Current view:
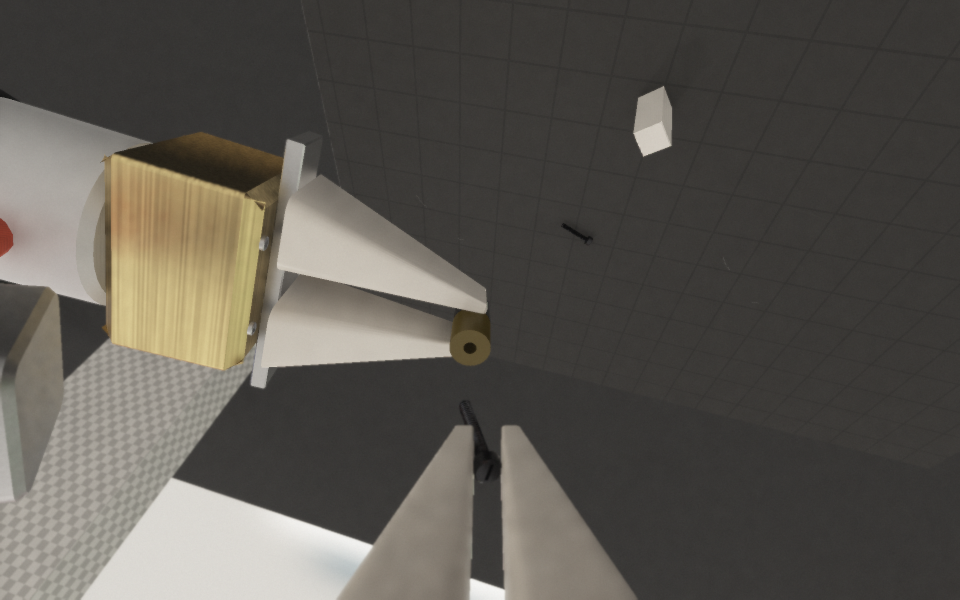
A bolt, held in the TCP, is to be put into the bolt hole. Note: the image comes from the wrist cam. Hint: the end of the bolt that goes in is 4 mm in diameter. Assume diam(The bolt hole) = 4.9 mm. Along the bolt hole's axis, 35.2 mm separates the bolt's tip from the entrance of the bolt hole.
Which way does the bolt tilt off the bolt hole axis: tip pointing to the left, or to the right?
left
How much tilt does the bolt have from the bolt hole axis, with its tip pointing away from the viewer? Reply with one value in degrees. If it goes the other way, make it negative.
2
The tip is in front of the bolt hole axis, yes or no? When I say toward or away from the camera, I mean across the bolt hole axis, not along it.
yes
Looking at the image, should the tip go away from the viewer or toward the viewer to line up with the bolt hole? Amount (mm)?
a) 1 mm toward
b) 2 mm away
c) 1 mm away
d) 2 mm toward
b
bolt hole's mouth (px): (469, 348)
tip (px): (464, 404)
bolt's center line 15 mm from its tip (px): (476, 438)
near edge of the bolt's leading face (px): (464, 399)
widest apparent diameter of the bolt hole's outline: 13 px
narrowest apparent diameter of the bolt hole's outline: 11 px
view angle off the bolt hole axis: 31°
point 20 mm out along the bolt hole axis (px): (467, 379)
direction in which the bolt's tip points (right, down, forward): [-0.25, -0.41, 0.88]
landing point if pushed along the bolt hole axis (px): (468, 344)
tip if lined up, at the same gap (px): (465, 409)
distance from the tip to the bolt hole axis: 2 mm
